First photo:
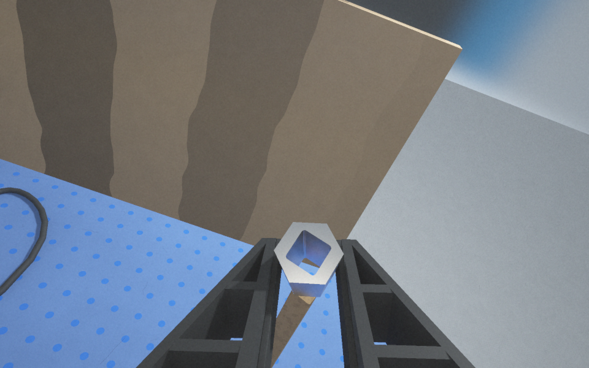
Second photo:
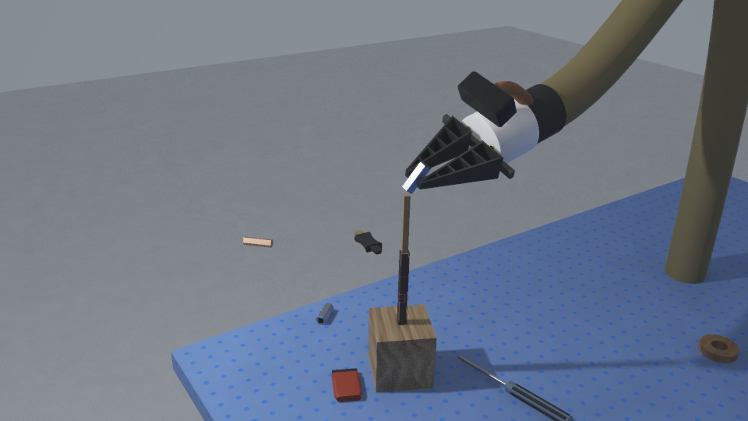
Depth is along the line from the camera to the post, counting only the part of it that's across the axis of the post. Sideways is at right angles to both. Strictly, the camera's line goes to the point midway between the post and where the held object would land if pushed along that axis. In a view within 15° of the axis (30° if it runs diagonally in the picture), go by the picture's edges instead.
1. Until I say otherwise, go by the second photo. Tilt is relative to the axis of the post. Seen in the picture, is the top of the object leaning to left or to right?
right

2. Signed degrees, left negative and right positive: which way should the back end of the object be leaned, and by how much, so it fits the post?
-33°

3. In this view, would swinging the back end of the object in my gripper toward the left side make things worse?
No

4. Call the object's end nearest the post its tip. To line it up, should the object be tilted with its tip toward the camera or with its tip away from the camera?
Tilt it 9° with its tip away from the camera.

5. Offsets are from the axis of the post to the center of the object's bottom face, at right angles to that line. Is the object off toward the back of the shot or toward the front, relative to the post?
Toward the front

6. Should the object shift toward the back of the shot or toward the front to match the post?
Toward the back

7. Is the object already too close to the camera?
Yes
